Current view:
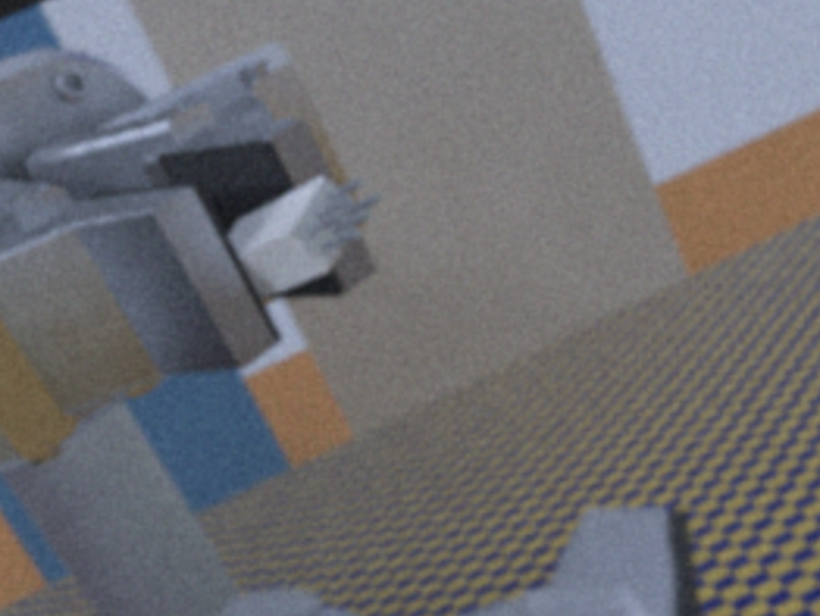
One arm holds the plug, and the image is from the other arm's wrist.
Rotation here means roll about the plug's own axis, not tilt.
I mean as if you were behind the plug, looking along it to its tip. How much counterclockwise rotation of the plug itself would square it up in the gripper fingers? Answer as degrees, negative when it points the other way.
+20
